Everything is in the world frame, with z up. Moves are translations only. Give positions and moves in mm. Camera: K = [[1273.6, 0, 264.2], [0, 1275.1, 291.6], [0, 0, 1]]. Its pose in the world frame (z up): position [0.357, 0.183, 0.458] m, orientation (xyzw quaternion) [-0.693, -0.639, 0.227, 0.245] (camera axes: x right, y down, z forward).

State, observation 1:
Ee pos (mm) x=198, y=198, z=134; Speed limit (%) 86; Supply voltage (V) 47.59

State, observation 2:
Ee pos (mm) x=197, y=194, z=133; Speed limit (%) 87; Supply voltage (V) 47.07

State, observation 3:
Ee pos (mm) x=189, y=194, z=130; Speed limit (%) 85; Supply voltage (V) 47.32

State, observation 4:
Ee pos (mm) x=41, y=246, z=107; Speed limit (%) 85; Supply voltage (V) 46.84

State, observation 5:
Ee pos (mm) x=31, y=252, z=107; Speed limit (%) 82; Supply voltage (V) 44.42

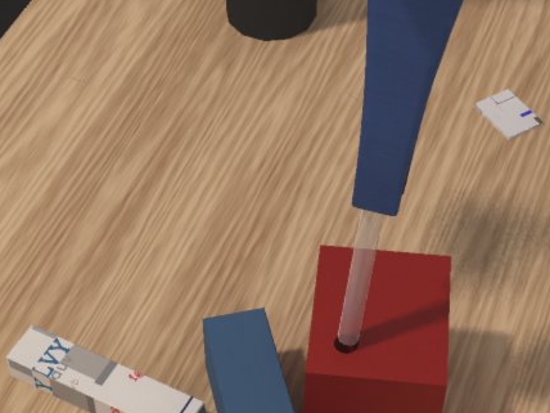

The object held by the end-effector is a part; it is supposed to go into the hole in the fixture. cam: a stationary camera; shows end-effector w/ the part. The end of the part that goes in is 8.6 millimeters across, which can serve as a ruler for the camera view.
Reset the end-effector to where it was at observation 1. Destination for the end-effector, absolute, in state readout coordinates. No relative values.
x=198, y=198, z=134

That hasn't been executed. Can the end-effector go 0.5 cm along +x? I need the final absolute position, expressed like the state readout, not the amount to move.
x=36, y=252, z=107

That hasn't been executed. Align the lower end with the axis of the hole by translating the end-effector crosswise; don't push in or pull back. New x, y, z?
x=31, y=252, z=107
